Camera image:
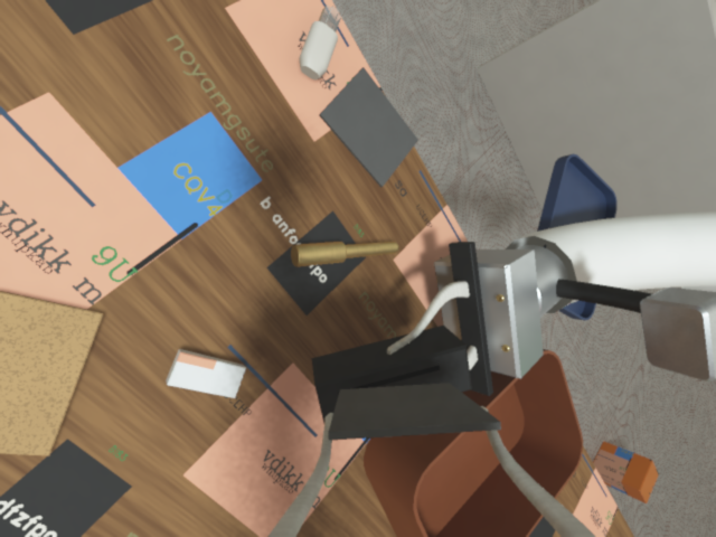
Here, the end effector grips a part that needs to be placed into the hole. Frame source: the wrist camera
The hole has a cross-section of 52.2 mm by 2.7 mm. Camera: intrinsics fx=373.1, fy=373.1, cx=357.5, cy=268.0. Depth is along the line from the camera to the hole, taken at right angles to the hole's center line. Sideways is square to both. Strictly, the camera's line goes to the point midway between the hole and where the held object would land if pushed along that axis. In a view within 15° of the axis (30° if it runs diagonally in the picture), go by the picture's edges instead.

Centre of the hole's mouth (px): (390, 380)
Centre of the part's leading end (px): (394, 388)
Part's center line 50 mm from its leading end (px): (407, 416)
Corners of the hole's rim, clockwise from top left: (338, 391), (439, 364), (440, 369), (339, 396)
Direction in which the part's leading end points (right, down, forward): [0.01, 0.13, 0.99]
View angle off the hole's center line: 31 degrees
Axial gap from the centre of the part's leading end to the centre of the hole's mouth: 7.0 mm
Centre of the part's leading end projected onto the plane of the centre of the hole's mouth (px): (391, 381)
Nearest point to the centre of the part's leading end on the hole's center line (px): (393, 387)

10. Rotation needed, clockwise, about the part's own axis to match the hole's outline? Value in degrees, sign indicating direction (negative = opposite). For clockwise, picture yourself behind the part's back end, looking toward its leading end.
-9

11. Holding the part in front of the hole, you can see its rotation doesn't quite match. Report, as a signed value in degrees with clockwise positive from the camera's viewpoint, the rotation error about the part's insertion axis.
+9 degrees

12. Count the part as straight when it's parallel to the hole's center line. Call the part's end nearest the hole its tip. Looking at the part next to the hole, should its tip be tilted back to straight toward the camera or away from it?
Its tip should be tilted back toward the camera.

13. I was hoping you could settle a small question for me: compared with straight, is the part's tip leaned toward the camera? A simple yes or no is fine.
No
